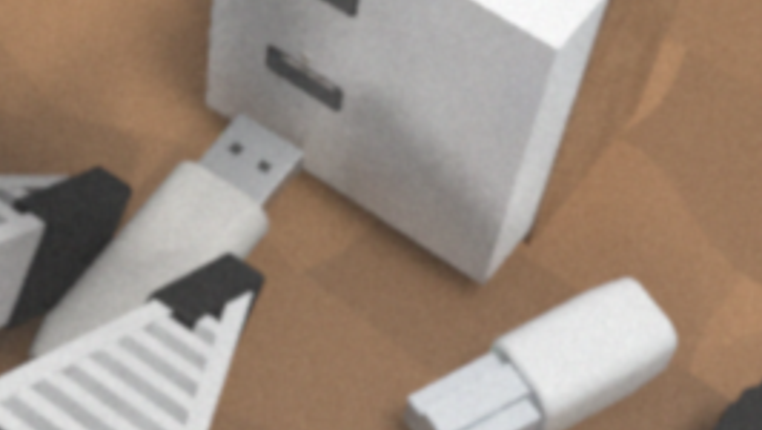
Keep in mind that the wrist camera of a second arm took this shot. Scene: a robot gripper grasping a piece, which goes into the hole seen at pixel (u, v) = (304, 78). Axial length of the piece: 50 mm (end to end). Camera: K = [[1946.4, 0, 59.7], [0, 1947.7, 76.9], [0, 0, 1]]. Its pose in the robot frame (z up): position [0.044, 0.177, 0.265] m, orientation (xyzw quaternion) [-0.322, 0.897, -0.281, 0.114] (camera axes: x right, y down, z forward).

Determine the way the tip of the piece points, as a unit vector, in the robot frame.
[0.01, -1.00, 0.08]

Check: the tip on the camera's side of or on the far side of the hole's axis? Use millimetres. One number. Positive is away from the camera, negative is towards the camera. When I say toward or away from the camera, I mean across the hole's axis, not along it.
10.9

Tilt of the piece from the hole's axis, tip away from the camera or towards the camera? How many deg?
towards, 4°

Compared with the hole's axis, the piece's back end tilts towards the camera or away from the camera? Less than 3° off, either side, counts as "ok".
away

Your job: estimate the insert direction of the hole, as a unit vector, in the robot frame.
[0.00, -1.00, 0.00]

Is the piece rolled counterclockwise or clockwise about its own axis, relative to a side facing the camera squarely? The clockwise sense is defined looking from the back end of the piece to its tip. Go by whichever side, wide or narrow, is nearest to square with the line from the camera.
counterclockwise

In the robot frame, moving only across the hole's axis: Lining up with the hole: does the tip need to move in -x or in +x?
-x

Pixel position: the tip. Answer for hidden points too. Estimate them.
(272, 138)

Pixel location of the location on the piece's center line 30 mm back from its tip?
(151, 281)

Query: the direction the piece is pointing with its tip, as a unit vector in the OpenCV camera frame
[0.63, -0.69, 0.36]

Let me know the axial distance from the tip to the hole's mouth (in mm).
5.2 mm

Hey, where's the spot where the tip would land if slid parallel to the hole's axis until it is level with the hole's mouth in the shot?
(292, 116)

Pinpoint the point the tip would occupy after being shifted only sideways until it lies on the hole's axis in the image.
(283, 100)

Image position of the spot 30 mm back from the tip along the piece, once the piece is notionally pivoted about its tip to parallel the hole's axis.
(150, 272)
